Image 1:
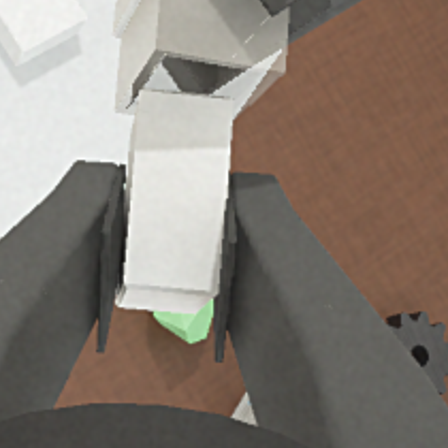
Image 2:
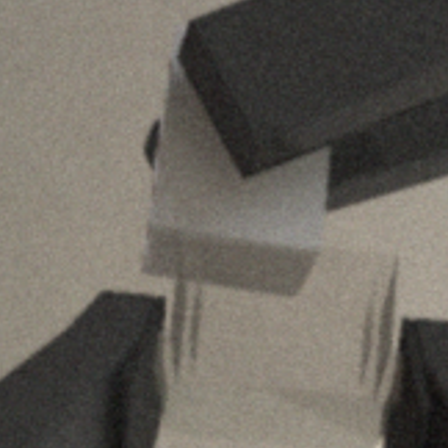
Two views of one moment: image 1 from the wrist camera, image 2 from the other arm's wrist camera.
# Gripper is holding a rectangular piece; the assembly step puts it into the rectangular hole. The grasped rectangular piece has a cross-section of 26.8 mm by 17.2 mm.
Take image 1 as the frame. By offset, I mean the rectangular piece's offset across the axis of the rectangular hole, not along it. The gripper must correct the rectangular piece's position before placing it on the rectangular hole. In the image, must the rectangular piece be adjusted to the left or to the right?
To the right

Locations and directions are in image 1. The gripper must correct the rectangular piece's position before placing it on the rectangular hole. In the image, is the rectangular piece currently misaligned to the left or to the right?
To the left

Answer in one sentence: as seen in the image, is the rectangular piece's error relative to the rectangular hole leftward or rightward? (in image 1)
Its error is leftward.

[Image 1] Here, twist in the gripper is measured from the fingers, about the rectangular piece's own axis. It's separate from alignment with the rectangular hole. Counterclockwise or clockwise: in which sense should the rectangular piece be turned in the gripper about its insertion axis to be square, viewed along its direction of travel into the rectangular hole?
Counterclockwise

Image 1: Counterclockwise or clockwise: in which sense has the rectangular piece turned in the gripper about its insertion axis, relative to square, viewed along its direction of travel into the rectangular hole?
Clockwise

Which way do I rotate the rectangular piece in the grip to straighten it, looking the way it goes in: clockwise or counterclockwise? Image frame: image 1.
counterclockwise

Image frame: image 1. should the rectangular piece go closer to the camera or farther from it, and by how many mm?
closer to the camera, 9.3 mm

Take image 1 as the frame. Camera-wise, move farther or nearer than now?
Nearer

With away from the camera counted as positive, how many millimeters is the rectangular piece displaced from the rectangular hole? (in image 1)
9.3 mm

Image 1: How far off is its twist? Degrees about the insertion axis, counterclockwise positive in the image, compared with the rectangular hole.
+9

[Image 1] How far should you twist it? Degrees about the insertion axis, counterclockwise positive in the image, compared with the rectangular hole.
-9
